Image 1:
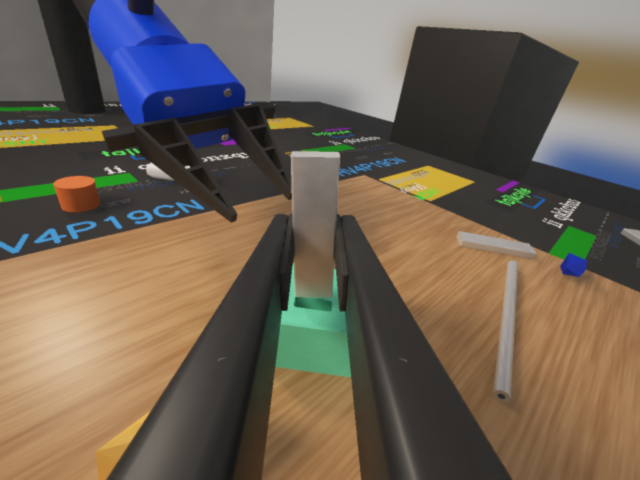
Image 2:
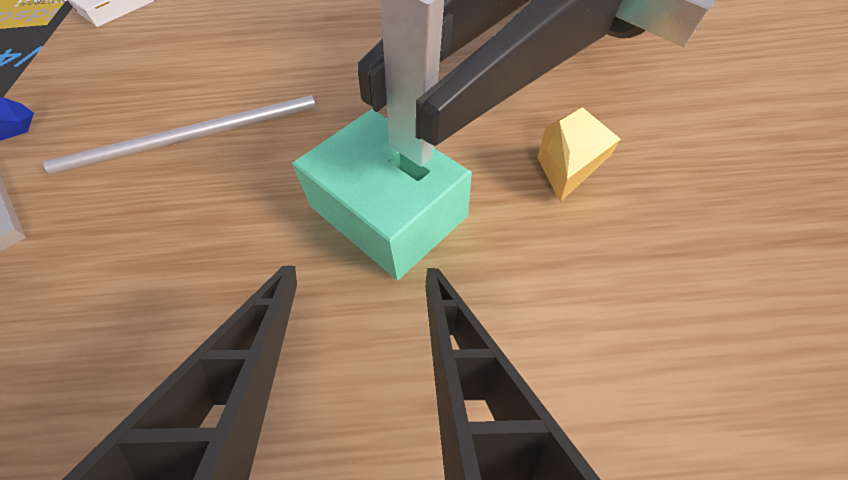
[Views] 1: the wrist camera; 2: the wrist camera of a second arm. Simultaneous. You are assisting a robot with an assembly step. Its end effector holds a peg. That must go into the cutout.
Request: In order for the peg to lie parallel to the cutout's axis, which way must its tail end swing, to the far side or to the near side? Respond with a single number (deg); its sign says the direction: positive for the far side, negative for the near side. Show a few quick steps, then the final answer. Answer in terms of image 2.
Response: If it were straight, the peg would be seen about 46° from end-on
It's seen about 42° from end-on
Its tail end leans 46 - 42 = 4° to the near side, so its lower end points to the far side
Final answer: 4
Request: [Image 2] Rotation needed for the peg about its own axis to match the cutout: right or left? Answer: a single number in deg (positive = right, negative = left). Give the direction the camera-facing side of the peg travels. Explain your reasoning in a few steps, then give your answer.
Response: Across its lower end, its midline runs from [393, 139] to [427, 161]
Matched to the cutout, that would run from [395, 139] to [426, 162]
So it's rolled about 4° right
Final answer: -4
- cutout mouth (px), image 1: [313, 303]
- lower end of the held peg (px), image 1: [313, 292]
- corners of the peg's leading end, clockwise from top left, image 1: [295, 287], [332, 287], [332, 297], [294, 297]
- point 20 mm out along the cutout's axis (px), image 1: [319, 265]
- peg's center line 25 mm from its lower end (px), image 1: [314, 240]
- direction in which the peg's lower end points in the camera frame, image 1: [-0.02, 0.86, 0.51]
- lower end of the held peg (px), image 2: [410, 150]
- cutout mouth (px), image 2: [408, 165]
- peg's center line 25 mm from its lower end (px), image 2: [410, 94]
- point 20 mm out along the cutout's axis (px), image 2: [404, 122]
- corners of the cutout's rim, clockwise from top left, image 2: [387, 160], [400, 150], [430, 170], [418, 181]
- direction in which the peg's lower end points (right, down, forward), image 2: [-0.03, 0.49, 0.87]
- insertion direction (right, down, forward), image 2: [0.04, 0.55, 0.83]
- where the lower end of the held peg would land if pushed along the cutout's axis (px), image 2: [411, 164]
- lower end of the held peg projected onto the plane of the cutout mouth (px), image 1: [311, 304]
